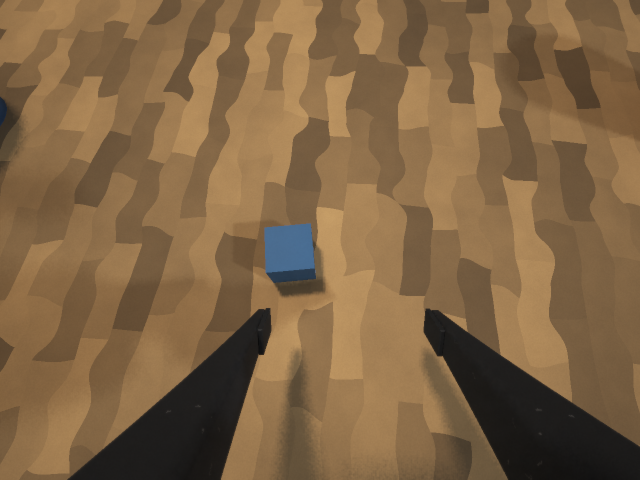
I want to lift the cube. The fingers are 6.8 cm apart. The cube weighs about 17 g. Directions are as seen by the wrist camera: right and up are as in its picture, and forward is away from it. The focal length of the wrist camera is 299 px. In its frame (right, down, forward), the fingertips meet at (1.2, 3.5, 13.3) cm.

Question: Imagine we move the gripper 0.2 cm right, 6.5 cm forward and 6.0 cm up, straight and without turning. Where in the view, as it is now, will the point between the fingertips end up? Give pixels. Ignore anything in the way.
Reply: (340, 203)

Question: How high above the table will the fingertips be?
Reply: 0.5 cm

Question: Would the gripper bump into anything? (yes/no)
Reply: yes

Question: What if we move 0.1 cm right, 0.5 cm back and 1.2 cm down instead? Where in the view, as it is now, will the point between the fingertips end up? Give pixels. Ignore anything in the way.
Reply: (349, 351)

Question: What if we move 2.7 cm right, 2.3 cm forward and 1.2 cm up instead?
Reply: (394, 284)

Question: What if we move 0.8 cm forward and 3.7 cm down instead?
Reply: (345, 393)

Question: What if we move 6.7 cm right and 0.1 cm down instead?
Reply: (498, 322)

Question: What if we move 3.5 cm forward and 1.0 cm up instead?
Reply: (341, 285)
